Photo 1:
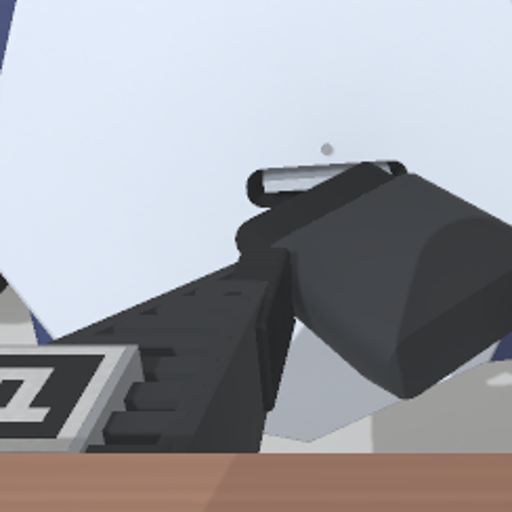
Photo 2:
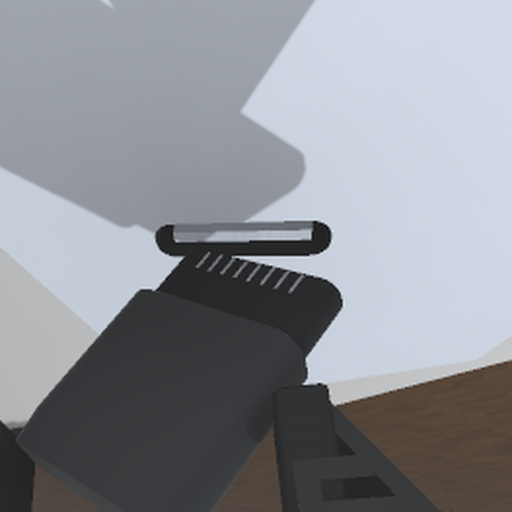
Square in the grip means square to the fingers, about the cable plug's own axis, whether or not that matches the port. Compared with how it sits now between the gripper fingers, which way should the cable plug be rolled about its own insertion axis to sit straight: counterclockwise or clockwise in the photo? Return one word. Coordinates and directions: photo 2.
clockwise
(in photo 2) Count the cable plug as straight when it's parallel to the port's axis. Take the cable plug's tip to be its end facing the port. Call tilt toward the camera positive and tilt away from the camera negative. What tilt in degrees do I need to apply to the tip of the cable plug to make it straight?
-2°
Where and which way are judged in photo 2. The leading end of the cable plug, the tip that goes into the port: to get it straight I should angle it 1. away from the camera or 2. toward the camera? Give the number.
1
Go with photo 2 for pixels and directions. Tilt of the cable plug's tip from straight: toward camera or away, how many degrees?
Toward, 2°
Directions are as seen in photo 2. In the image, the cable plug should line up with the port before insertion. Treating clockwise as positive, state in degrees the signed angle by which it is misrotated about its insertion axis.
-11°
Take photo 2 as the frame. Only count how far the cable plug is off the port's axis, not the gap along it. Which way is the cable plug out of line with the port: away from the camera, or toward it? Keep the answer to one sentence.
It is out of line toward the camera.
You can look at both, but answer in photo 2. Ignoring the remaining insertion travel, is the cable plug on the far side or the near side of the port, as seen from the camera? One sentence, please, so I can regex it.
It is on the near side.
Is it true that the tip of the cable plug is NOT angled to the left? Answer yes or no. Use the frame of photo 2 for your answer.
yes
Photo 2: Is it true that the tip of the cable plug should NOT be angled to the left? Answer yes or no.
no
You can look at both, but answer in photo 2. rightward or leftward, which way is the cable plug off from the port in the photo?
rightward
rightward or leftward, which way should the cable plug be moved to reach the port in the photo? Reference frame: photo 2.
leftward
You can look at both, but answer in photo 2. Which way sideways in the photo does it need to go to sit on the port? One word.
left
